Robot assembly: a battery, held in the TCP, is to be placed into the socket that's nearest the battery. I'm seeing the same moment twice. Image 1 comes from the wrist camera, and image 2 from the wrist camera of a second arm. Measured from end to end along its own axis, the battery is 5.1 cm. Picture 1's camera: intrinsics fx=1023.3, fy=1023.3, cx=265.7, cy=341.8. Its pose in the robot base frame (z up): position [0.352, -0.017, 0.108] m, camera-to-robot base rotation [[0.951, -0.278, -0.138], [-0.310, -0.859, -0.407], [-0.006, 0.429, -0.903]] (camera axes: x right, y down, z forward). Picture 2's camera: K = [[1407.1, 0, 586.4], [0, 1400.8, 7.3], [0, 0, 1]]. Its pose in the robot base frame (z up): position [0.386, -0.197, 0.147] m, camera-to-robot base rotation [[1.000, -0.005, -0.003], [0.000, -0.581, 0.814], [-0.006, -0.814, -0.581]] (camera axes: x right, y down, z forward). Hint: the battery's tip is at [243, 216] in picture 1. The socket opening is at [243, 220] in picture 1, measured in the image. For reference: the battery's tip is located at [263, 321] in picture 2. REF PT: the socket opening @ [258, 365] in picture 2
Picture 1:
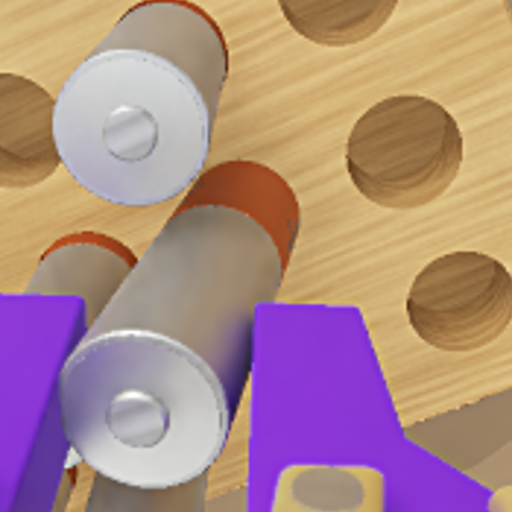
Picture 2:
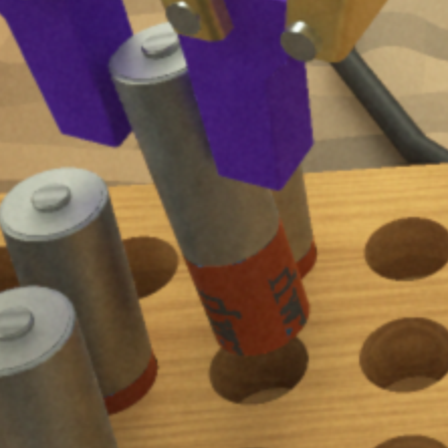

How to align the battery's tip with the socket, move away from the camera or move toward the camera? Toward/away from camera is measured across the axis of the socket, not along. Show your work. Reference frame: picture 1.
Picture 1: tip at [243, 216], socket at [243, 220]
Picture 2: tip at [263, 321], socket at [258, 365]
Let g be the gap along the axis, d the offset away from picture 1's camera, and s the offset to the right in picture 1
s ≈ 0.0 mm
In picture 1 it looks -0.5 mm out along the axis: 0.32 g + 0.95 d = -0.5
In picture 2 it looks 6.1 mm out along the axis: 0.67 g - 0.55 d - 0.5 s = 6.1
Solving: g = 6.8 mm, d = -2.8 mm
Answer: away
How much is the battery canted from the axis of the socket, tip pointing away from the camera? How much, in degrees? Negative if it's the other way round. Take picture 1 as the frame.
-1
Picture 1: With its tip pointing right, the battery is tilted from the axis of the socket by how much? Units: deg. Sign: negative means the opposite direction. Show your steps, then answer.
Tip at [243, 216]
50 mm back along its center line: [140, 414]
If it were straight, that would be at [226, 417]
The difference has a component of 86.5 px left
At about 12.67 px/mm, that's 86.5 / 12.67 = 6.8 mm
Its tail end leans asin(6.8 / 50) = 8° that way, so its tip points right
Answer: +8
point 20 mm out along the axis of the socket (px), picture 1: [238, 277]
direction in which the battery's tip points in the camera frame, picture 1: [0.14, -0.43, 0.89]
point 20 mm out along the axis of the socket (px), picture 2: [239, 272]
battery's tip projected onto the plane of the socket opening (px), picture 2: [269, 351]
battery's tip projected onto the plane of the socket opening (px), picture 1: [244, 199]
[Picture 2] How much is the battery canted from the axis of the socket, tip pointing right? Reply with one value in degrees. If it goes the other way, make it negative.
+6
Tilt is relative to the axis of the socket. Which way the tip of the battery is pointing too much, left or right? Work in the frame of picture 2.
It points too much to the right.
